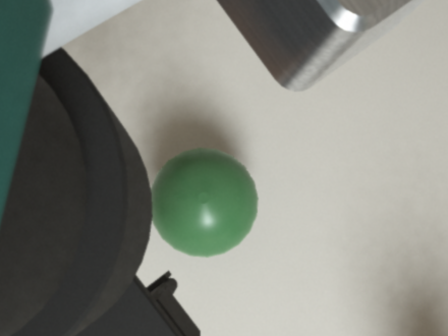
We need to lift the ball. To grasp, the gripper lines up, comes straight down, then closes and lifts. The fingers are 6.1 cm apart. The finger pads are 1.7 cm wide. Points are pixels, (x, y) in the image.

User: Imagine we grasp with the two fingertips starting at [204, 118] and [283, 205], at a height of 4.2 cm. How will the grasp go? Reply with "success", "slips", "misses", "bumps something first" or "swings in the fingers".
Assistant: slips
